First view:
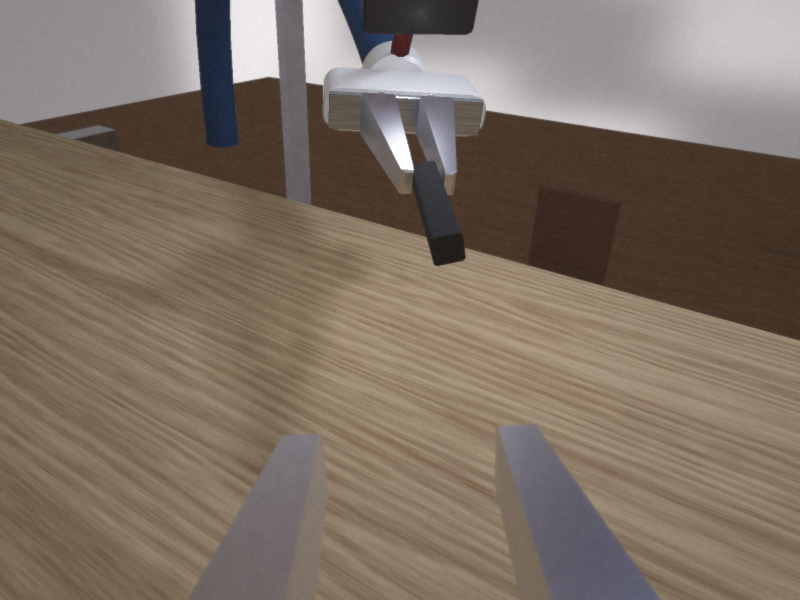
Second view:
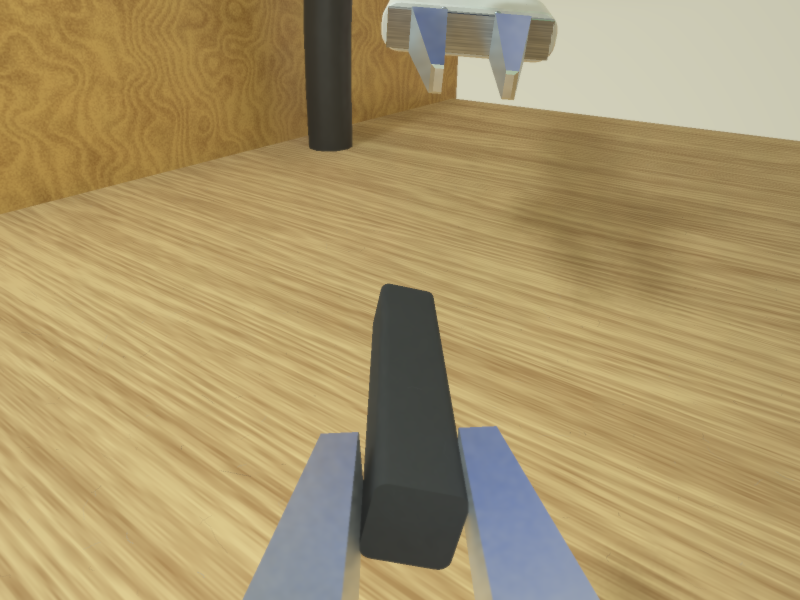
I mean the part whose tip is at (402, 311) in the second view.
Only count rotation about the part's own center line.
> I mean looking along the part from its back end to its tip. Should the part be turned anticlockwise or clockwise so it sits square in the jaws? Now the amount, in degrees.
Anticlockwise, 15°

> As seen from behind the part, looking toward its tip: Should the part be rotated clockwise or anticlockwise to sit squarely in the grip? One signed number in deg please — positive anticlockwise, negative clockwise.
15

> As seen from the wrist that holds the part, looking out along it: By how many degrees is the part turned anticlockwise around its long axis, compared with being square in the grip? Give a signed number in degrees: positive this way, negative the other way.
-15

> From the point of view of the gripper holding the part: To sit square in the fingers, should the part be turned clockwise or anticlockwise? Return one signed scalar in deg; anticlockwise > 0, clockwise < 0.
15
